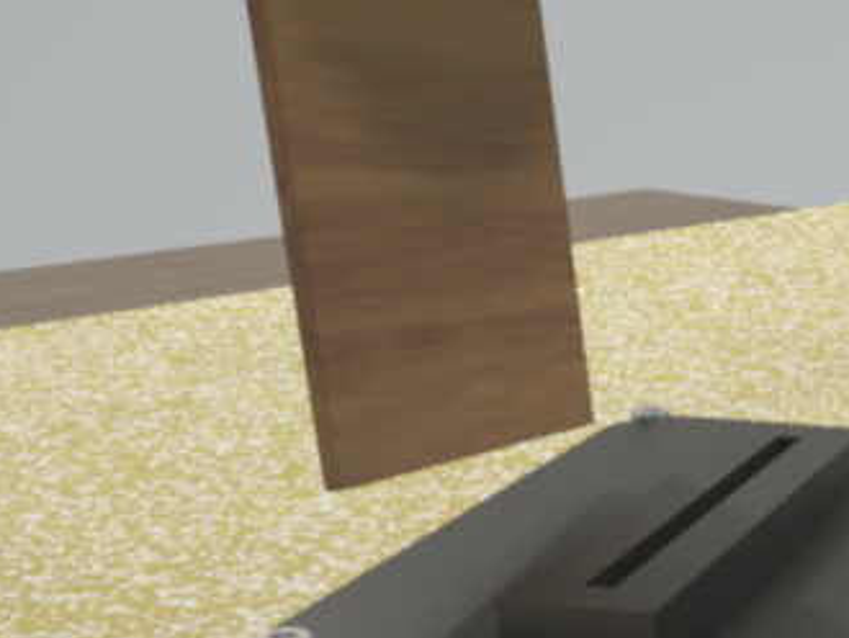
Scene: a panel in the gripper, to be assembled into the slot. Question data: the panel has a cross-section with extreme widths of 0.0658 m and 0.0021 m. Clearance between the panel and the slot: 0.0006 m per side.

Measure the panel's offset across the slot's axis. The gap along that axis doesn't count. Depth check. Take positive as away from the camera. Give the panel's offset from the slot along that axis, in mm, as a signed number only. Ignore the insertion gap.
+9
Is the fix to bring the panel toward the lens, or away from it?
Toward the lens, 9 mm.
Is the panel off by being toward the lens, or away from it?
Away from the lens, 9 mm.
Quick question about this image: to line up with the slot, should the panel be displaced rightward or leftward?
It should be displaced rightward.
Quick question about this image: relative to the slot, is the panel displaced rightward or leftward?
It's displaced leftward.
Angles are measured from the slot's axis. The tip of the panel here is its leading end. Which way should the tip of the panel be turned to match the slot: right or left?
Left
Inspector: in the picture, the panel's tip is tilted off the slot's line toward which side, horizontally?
Right
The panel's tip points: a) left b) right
b
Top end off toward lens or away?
away
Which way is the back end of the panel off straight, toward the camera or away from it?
Away from the camera, by 9.2°.
